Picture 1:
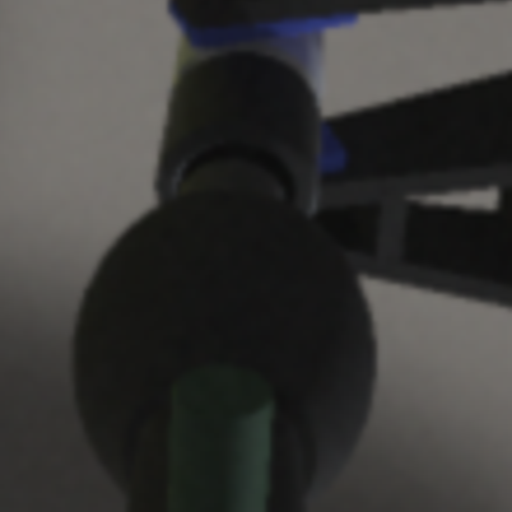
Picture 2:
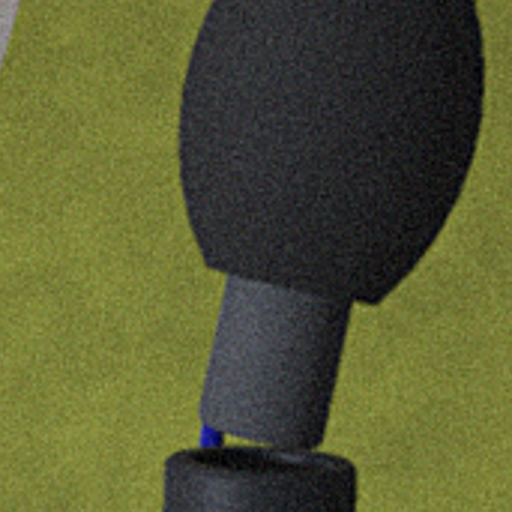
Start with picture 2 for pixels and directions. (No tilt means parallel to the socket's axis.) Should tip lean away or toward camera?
toward

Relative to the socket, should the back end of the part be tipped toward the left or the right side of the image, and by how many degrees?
Toward the left side, 10.4 degrees

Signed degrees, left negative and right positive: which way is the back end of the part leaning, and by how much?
+10.4°

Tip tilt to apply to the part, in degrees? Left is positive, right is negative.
-10.4°
